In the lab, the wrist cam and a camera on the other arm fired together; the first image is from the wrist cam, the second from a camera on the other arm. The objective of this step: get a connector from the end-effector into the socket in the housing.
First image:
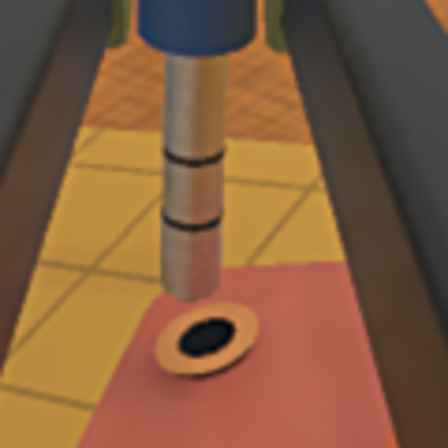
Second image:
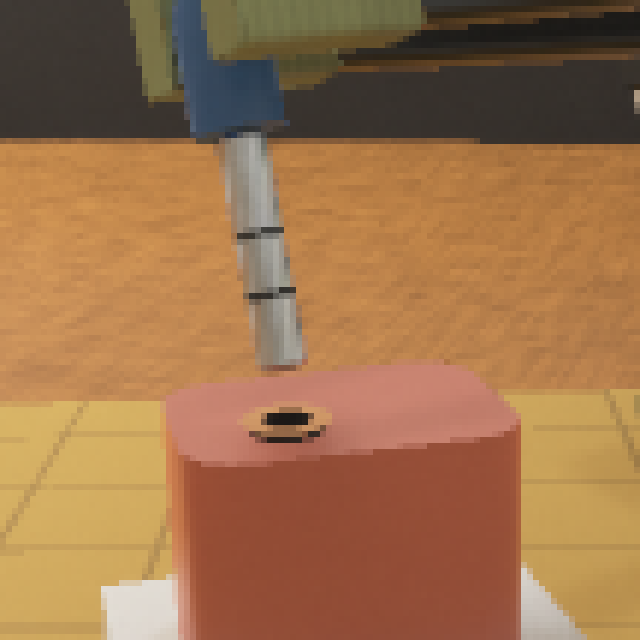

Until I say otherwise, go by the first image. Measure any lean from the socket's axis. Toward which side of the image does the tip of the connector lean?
Left

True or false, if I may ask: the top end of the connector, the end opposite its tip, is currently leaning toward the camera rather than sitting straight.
True
